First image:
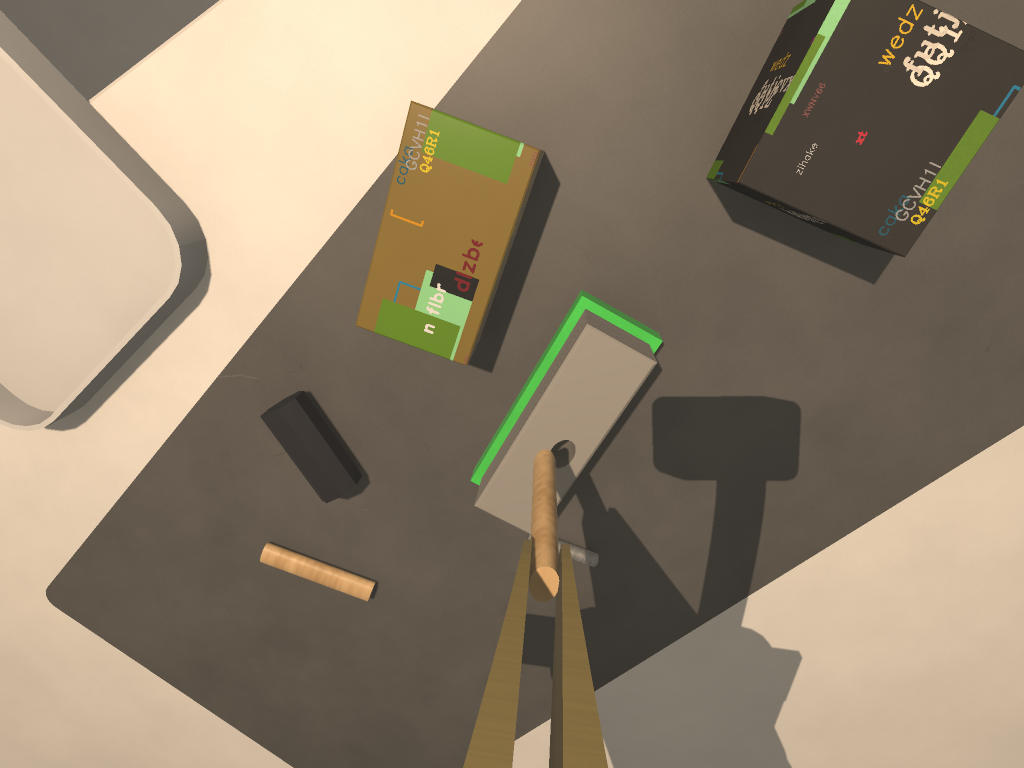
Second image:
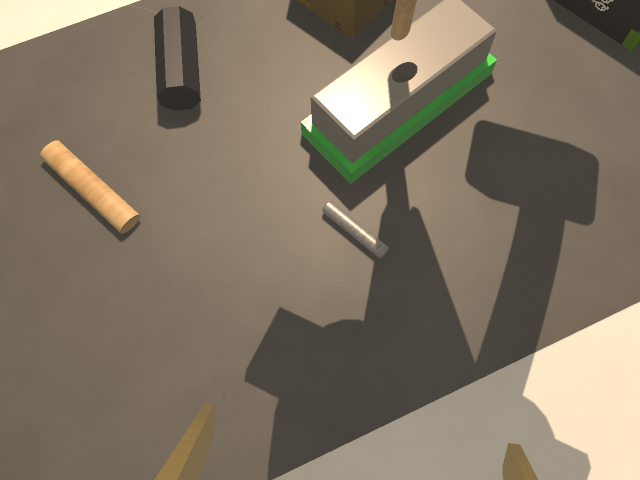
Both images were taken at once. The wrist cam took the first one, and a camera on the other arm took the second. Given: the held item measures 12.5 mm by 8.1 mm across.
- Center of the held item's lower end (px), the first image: (544, 464)
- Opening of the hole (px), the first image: (562, 454)
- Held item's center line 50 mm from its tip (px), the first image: (544, 556)
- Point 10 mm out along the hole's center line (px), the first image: (561, 466)
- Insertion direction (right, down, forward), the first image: [0.09, -0.37, 0.92]
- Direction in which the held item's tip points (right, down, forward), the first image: [0.05, -0.40, 0.92]
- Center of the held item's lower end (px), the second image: (400, 29)
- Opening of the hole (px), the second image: (404, 72)
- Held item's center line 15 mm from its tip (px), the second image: (405, 6)
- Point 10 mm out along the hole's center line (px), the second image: (407, 58)
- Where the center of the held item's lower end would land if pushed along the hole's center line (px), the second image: (396, 57)
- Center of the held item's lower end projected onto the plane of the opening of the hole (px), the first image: (546, 439)
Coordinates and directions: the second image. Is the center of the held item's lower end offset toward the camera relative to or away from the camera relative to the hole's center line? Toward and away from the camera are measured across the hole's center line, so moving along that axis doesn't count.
Away
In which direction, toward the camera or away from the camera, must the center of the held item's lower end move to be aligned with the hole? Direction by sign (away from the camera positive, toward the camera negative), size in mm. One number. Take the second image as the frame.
-7.6
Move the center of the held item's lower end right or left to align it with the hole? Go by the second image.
Right
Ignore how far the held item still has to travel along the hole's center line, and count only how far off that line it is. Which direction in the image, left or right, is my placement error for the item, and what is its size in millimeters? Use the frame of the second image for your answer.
Left, 5.1 mm
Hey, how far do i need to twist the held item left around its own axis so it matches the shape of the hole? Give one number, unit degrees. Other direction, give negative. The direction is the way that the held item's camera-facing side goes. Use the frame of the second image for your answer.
23
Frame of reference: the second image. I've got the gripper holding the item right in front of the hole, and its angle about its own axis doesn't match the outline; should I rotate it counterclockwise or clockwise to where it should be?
Rotate it 23° clockwise.
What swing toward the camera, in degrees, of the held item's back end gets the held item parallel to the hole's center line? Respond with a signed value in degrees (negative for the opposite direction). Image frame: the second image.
-2
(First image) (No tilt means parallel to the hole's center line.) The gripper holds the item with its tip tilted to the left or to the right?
The tip is tilted to the left.
